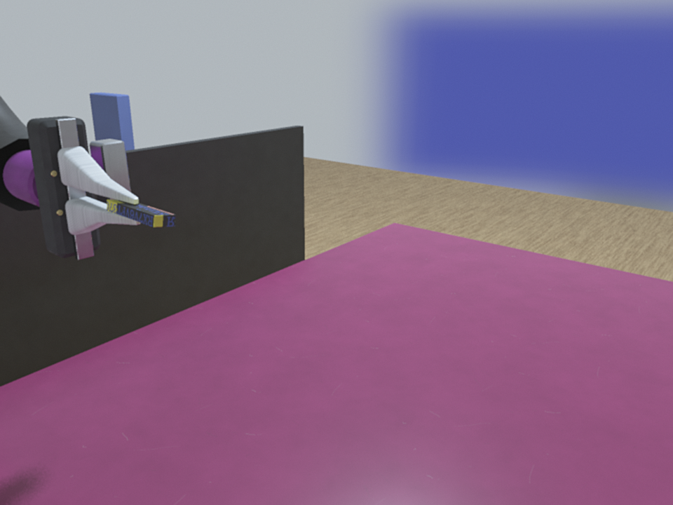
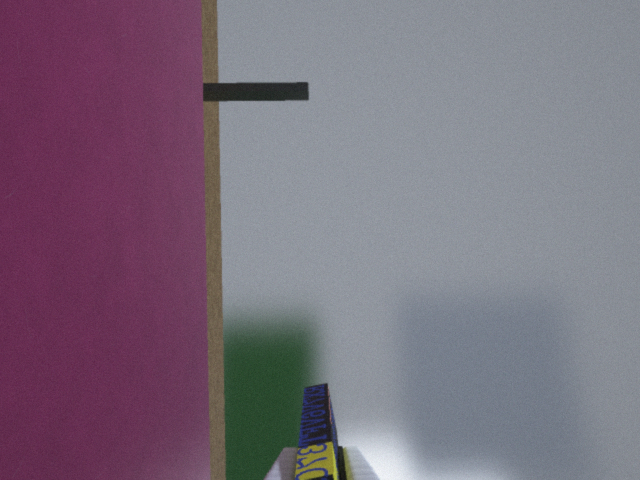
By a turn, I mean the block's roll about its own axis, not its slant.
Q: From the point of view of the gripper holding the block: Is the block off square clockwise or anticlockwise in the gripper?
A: anticlockwise
